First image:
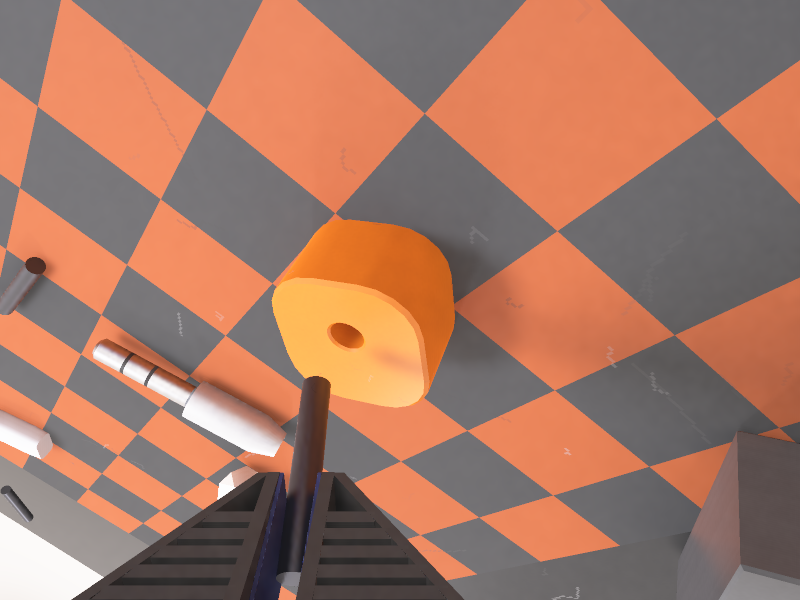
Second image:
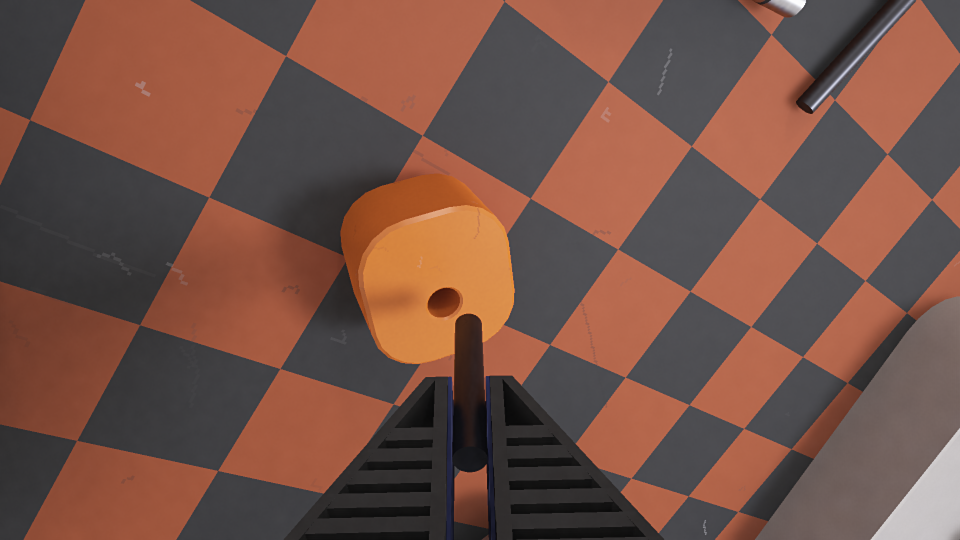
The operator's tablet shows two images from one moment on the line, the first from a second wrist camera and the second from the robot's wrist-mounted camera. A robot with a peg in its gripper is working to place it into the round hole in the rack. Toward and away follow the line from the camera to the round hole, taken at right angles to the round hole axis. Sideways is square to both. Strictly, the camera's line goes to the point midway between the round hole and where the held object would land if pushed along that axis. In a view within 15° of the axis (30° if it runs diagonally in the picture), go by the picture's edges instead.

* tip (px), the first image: (316, 384)
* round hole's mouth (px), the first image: (346, 337)
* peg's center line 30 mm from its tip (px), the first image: (296, 558)
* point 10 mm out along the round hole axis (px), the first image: (323, 379)
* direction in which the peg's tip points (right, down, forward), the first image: [0.00, -0.70, 0.71]
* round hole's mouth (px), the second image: (444, 304)
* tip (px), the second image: (468, 324)
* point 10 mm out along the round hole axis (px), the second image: (461, 331)
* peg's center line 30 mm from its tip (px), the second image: (469, 445)
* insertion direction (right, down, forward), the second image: [-0.35, -0.45, 0.82]
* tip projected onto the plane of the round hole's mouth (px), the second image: (449, 296)
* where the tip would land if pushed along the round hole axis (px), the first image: (341, 341)
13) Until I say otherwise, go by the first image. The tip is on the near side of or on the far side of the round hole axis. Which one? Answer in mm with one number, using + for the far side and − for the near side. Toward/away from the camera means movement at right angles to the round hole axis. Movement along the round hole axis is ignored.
2
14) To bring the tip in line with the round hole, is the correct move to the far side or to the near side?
near side
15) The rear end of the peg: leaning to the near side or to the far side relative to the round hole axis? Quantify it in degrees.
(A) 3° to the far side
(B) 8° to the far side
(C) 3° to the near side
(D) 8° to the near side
D
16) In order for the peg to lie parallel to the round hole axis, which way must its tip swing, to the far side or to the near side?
near side
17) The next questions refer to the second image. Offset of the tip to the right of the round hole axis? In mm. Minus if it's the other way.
2
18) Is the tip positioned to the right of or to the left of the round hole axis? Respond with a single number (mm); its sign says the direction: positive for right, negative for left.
2
